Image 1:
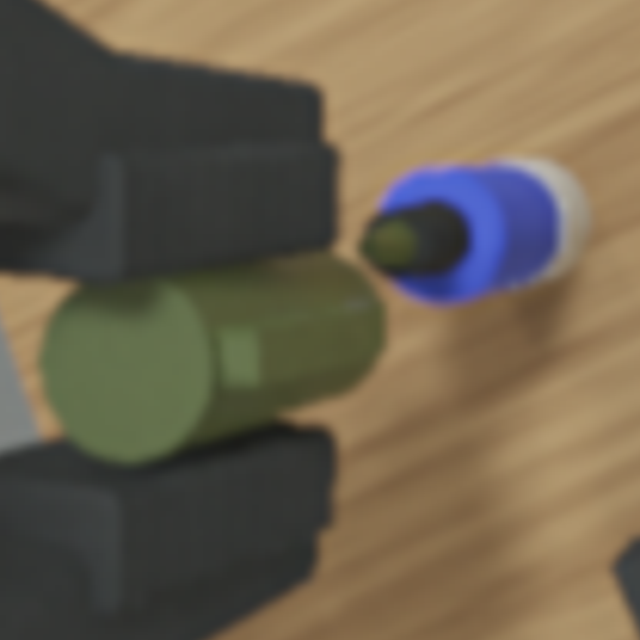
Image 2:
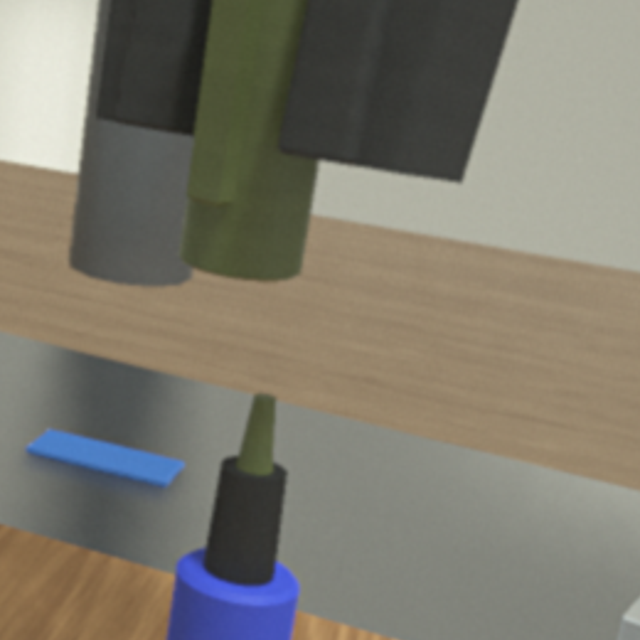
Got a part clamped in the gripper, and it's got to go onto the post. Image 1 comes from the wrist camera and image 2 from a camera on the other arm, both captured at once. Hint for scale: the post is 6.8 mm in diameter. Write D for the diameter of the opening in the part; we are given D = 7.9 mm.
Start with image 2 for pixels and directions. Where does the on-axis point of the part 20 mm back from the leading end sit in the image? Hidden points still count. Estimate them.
(272,49)

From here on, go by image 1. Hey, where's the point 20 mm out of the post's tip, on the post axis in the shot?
(270,265)

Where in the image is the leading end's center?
(315,325)

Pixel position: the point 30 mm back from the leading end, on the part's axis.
(144,360)

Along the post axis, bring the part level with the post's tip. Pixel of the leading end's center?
(367,311)

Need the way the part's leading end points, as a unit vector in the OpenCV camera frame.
[0.35, -0.02, 0.94]

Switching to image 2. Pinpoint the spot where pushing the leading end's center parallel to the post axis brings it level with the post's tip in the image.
(222,381)

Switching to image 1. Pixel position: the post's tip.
(367,248)

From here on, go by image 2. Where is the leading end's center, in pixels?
(239,265)

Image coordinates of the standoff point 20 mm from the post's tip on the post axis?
(297,184)

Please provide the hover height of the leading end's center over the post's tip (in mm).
11.4 mm

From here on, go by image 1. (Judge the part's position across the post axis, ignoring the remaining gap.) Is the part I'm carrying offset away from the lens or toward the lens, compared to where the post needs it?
It's offset away from the lens.

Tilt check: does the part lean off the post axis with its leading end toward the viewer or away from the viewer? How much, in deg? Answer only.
Away, 1.2°

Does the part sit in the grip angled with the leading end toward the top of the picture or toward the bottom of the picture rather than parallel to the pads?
Down

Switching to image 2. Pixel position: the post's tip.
(265,396)
